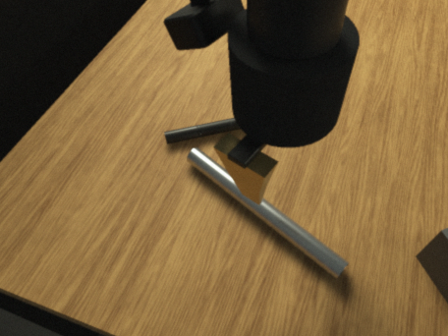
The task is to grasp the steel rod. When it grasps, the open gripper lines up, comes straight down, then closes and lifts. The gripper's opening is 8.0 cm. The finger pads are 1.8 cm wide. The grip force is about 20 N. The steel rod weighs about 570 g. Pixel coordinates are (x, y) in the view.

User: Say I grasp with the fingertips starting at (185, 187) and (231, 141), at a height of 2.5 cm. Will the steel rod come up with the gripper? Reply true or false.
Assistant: false
